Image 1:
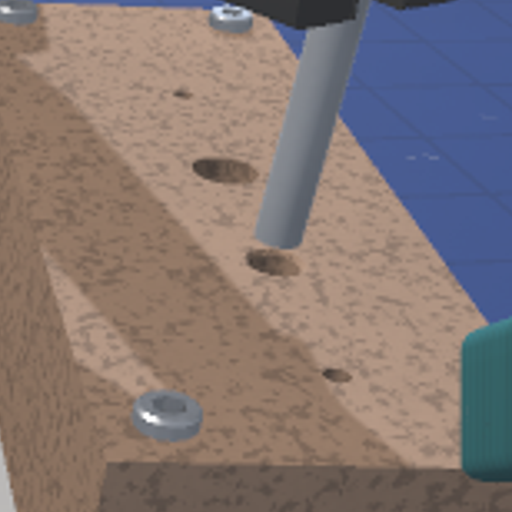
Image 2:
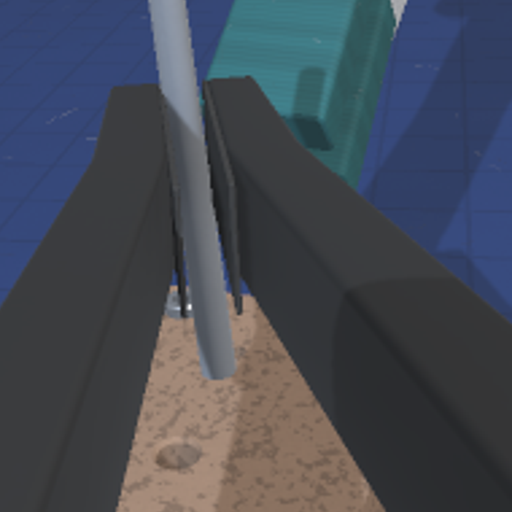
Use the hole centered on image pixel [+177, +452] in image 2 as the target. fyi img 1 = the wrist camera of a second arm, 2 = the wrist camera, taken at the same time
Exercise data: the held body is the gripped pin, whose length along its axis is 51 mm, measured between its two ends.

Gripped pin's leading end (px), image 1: (277,237)
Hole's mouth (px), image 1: (275,262)
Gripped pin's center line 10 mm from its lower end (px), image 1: (308,125)
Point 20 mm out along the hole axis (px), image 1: (324,43)
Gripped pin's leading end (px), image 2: (218,369)
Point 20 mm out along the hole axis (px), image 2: (159,279)
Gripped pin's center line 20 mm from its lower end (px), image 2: (194,200)
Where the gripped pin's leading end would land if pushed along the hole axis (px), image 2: (223,417)
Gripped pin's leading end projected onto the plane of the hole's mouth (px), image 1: (264,299)
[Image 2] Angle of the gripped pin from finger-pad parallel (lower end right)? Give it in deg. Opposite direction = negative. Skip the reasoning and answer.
+3.9
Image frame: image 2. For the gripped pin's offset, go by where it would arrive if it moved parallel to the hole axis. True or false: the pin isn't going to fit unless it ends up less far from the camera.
True
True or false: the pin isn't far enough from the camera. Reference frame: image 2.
False
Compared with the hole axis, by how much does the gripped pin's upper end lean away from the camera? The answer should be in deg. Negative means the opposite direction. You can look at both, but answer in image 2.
+1.7
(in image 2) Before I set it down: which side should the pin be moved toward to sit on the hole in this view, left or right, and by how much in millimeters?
Left, 6 millimeters
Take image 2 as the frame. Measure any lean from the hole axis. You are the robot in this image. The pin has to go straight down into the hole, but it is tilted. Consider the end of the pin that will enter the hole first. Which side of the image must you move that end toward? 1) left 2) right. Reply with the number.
1
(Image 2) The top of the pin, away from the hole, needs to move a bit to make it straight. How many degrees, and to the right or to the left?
2.2° to the right
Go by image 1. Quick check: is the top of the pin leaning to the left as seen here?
No.
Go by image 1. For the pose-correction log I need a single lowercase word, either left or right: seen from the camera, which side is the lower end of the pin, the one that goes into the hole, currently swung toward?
left
